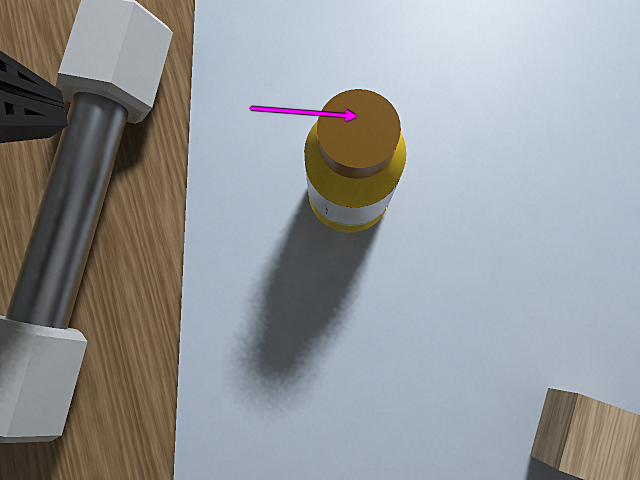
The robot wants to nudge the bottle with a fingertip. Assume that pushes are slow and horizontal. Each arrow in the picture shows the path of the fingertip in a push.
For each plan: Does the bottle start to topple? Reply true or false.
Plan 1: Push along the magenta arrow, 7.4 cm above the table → true
